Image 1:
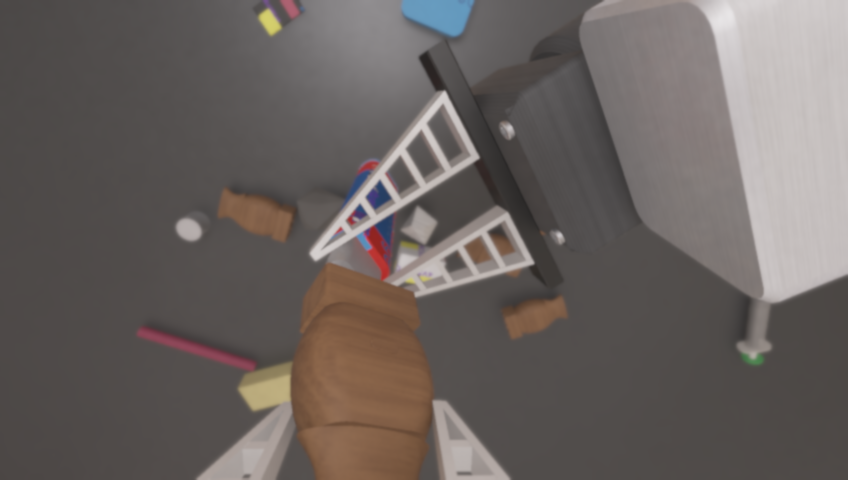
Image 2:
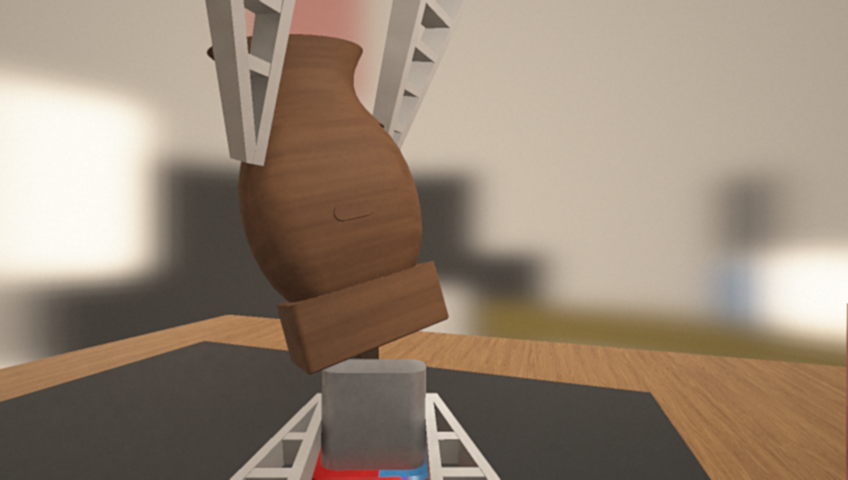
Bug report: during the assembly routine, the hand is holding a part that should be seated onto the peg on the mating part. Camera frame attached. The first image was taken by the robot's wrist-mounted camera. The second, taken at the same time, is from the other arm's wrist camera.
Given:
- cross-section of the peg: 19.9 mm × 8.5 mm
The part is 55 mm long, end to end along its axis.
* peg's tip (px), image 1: (350,288)
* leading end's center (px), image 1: (360,295)
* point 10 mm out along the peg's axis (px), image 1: (345,308)
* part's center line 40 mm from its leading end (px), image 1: (368,446)
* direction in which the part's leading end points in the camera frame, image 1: [-0.14, -0.62, 0.77]
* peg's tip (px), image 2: (374,365)
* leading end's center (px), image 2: (370,339)
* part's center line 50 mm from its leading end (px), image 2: (299,80)
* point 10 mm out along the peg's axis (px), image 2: (375,314)
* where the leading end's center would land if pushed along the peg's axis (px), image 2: (370,372)
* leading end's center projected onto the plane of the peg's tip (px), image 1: (362,284)
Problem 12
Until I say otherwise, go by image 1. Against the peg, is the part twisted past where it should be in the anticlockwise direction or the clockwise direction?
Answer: anticlockwise
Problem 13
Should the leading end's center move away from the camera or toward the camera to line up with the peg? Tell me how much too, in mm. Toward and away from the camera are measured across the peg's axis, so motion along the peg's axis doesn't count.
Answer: away, 2 mm
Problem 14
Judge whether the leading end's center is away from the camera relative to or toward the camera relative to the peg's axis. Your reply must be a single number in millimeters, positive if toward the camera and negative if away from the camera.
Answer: 2
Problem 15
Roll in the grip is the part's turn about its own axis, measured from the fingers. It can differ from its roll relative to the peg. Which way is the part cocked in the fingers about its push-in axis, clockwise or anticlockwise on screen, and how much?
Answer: clockwise, 31°
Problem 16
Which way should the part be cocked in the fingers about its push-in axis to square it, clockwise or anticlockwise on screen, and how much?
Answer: anticlockwise, 31°
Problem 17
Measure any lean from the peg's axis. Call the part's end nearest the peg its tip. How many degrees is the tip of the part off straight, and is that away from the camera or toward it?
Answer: 11°, toward the camera
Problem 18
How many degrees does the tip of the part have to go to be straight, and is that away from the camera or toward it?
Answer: 11°, away from the camera
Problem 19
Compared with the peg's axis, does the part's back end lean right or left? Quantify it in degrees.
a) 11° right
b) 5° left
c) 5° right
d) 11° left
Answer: a
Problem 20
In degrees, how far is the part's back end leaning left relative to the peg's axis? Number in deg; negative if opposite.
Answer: -11
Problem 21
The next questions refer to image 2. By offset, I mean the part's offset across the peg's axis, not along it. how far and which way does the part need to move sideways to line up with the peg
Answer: 1 mm right
